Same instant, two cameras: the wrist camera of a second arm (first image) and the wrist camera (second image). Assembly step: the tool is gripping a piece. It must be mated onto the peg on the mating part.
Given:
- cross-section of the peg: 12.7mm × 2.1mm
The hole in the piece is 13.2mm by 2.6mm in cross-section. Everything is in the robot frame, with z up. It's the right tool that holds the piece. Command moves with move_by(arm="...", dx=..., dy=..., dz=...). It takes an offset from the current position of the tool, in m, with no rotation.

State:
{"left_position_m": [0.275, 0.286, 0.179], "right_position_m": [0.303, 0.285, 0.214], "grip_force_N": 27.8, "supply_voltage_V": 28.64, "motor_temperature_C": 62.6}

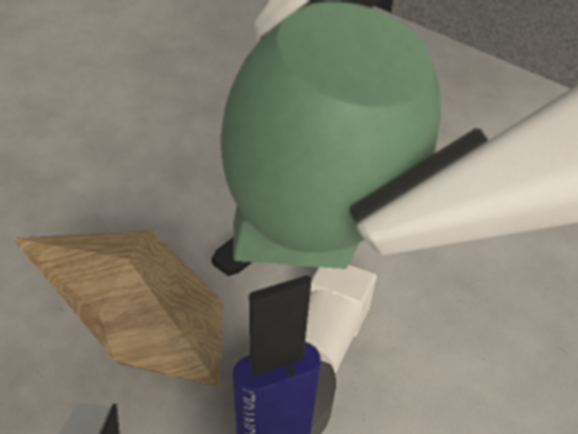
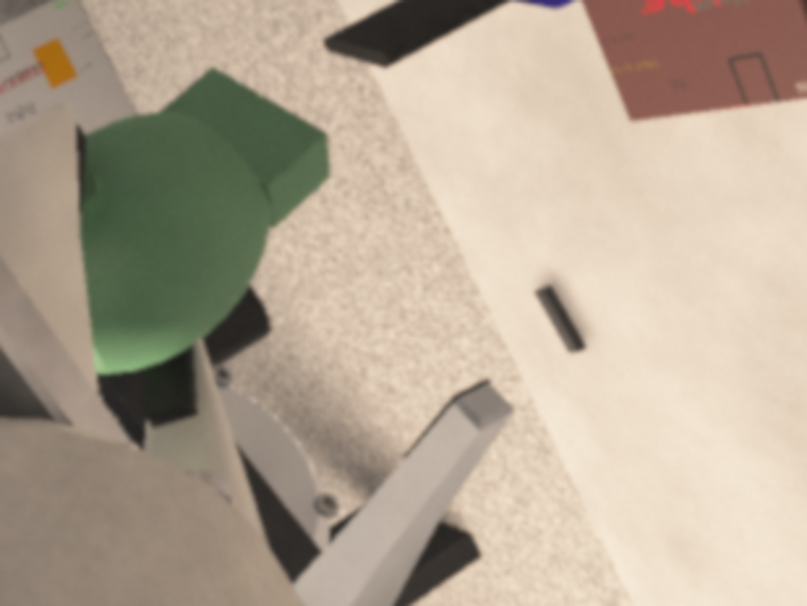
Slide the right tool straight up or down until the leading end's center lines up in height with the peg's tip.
move_by(arm="right", dx=0.000, dy=0.000, dz=-0.014)
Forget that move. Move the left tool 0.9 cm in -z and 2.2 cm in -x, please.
move_by(arm="left", dx=-0.022, dy=0.000, dz=-0.009)
